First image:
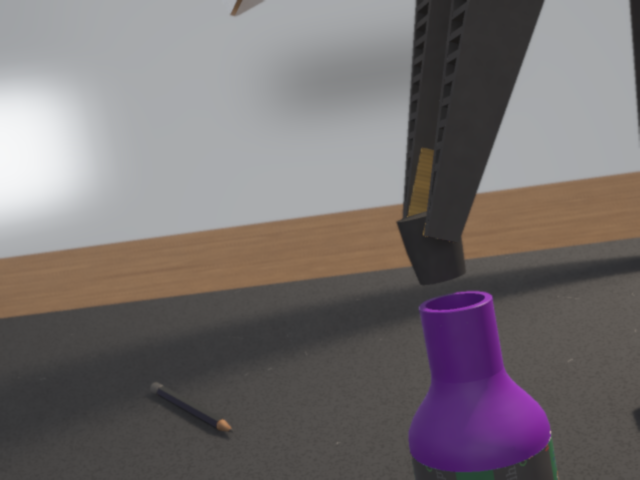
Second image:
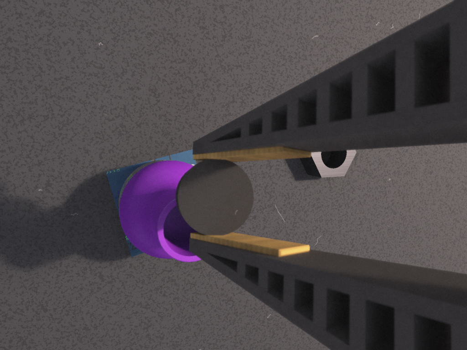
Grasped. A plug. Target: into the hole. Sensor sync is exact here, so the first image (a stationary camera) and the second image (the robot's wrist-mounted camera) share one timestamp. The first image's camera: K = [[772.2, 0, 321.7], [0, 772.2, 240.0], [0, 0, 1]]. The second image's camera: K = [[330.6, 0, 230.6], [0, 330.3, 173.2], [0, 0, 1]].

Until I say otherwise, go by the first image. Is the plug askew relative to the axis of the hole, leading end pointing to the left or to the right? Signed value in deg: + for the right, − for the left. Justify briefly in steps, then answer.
Leading end at (442, 278)
20 mm back along its center line: (430, 234)
If it were straight, that would be at (435, 234)
The difference has a component of 4.3 px to the left
At about 2.3 px/mm, that's 4.3 / 2.3 = 1.9 mm
Its back end leans asin(1.9 / 20) = 5° that way, so its leading end points to the right
Answer: +5
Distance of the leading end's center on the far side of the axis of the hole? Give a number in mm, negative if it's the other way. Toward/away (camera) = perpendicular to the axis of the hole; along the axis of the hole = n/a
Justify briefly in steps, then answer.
The first image: leading end at (442, 278), hole at (454, 301)
The second image: leading end at (201, 195), hole at (191, 228)
Let g be the gap along the axis, d the offset away from the first image's camera, and s the offset to the right in the first image
s ≈ -3.4 mm
In the first image it looks 10.9 mm out along the axis: 0.97 g + 0.24 d = 10.9
In the second image it looks -13.0 mm across the axis (down is positive): -0.93 d - 0.38 s = -13.0
Solving: g = 7.4 mm, d = 15.4 mm
Answer: +15.4
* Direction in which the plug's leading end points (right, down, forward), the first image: [0.27, 0.96, 0.07]
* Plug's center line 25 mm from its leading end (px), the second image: (214, 196)
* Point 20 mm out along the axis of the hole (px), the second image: (203, 238)
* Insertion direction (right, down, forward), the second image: [-0.33, -0.04, 0.94]
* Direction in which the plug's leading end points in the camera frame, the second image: [-0.26, 0.04, 0.96]
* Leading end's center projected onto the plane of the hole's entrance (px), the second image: (197, 193)
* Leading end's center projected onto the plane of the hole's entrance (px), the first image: (445, 294)
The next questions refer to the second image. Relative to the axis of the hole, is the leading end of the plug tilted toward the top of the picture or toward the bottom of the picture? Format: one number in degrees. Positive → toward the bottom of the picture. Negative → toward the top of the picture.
+5
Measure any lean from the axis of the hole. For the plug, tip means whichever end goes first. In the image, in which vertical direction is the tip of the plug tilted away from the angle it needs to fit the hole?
Down
